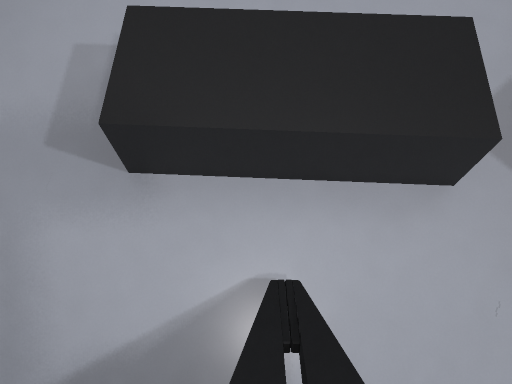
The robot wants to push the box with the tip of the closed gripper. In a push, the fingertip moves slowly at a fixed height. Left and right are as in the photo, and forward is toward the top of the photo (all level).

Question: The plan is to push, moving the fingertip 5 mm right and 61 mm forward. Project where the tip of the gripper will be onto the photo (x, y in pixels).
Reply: (292, 131)

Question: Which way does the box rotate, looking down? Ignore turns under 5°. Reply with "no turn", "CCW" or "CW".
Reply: no turn

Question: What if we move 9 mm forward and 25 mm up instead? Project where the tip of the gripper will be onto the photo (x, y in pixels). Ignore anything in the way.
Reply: (289, 233)
